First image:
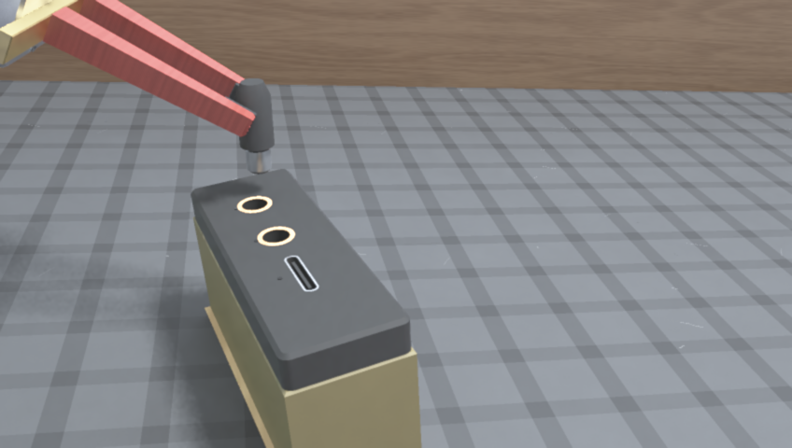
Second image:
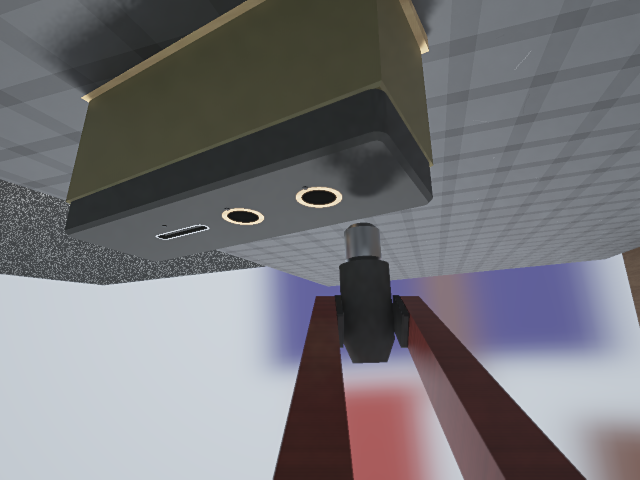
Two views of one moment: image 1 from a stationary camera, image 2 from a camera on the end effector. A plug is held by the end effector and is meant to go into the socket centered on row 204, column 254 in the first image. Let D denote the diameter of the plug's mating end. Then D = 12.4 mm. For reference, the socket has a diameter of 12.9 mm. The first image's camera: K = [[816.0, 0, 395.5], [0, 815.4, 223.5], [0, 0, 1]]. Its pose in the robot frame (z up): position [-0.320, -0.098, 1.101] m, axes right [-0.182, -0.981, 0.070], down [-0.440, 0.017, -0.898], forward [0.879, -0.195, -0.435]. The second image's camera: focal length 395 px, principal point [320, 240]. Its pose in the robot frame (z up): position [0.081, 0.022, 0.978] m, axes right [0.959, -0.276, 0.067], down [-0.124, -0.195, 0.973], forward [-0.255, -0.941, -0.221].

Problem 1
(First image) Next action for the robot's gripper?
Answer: Tilt the plug's rear end 3° left, pivoting on its tip. Shift the plug 4.8 mm left and 14.1 mm to the near side. Then push it straight in.
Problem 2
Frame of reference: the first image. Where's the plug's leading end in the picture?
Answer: [259, 170]
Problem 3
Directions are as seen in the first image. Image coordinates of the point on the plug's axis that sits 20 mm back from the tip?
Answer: [256, 133]
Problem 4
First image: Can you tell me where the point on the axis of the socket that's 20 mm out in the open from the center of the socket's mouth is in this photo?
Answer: [249, 167]
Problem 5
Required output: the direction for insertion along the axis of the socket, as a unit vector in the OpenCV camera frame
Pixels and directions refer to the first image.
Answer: [0.05, 0.87, 0.48]
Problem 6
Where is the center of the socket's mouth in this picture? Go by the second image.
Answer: [319, 197]
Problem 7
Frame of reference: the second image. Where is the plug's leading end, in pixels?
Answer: [361, 226]
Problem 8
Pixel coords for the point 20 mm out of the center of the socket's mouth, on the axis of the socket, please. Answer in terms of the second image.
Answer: [318, 250]
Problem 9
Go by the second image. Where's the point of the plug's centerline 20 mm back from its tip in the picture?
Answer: [364, 282]
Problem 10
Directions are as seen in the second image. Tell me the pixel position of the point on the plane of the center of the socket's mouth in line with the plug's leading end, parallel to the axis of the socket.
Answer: [360, 197]
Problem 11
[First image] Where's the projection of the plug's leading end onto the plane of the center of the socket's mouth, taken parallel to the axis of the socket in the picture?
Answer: [262, 190]
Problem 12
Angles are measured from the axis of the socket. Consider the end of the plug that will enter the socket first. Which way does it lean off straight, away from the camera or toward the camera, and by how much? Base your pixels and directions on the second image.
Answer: Toward the camera, 3°
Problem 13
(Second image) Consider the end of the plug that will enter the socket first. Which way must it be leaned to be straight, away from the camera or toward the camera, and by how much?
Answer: Away from the camera, 3°
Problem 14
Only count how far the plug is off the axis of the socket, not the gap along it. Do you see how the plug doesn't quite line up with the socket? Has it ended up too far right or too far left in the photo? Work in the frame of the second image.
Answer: It's ended up too far right.
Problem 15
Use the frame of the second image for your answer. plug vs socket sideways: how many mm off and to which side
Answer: 14.9 mm, right
